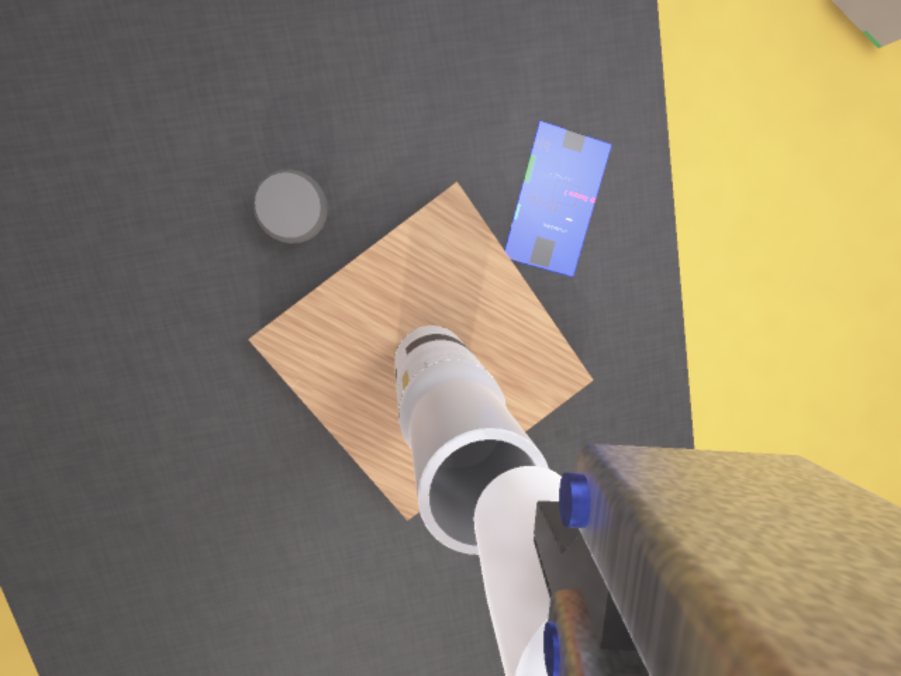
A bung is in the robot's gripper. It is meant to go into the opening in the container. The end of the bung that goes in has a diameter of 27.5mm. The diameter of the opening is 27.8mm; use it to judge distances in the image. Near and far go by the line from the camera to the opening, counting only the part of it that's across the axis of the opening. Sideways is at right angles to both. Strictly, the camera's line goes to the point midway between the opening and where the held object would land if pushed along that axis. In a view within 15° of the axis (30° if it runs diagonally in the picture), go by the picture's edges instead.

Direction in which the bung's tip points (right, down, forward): [-0.14, -0.15, 0.98]
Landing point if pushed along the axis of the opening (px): (514, 494)
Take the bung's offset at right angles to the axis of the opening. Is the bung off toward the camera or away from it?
away
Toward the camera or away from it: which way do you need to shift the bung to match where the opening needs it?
Toward
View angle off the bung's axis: 33 degrees
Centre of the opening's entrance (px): (486, 493)
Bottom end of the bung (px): (526, 516)
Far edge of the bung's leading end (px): (545, 558)
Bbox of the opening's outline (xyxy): [429, 439, 541, 545]
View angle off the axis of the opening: 31 degrees
